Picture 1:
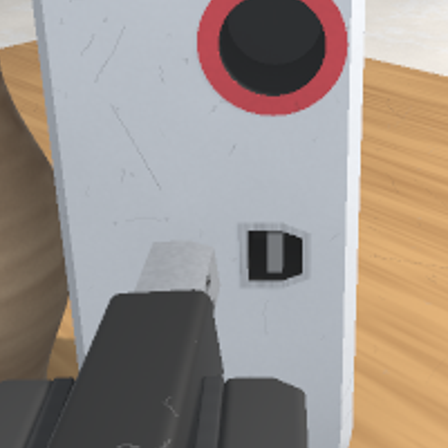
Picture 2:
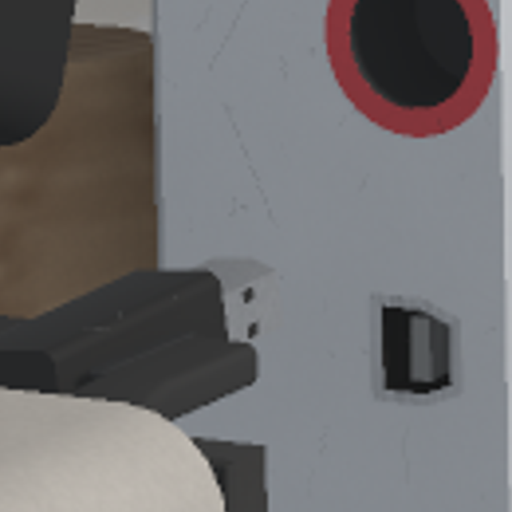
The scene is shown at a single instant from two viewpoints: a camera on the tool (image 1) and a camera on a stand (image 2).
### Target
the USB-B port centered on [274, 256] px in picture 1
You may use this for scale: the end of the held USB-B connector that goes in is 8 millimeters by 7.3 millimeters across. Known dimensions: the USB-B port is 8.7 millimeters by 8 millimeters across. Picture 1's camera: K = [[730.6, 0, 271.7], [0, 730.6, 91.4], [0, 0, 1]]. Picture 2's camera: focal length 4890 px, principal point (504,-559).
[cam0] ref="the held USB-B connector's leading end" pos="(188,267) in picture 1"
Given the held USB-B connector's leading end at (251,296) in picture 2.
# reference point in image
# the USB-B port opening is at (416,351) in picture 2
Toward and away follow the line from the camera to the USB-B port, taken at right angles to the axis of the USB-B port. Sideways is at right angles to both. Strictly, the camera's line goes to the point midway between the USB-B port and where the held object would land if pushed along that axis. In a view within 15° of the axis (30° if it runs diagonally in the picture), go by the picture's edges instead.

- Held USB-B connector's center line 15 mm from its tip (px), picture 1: (162,353)
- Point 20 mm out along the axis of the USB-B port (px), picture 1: (270,347)
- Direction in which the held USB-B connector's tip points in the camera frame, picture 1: [0.07, -0.38, 0.92]
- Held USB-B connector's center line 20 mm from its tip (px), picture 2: (137,352)
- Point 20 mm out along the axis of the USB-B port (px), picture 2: (319,400)
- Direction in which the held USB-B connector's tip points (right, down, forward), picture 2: [0.50, -0.12, 0.86]
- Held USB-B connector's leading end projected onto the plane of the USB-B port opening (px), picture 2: (327,262)
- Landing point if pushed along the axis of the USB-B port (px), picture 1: (202,206)
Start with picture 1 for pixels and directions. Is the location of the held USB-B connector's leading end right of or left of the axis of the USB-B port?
Left
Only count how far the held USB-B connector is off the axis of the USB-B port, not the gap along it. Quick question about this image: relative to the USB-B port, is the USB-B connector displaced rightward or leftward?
It's displaced leftward.
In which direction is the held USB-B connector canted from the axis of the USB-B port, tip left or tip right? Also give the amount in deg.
2.1° right
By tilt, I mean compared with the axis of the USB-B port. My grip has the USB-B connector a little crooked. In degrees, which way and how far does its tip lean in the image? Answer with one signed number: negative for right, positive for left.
-2.1°
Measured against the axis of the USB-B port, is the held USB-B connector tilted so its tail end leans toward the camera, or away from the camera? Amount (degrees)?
2.9° away
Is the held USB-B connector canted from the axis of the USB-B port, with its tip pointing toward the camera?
Yes
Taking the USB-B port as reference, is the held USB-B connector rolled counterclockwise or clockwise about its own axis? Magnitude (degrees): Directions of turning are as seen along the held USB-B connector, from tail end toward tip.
5.8° counterclockwise
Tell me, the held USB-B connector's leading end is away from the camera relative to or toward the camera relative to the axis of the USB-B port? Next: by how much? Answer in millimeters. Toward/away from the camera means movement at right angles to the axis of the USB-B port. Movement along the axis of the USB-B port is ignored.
6.6 mm toward
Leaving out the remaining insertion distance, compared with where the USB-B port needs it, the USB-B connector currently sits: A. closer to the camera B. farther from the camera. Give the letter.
A
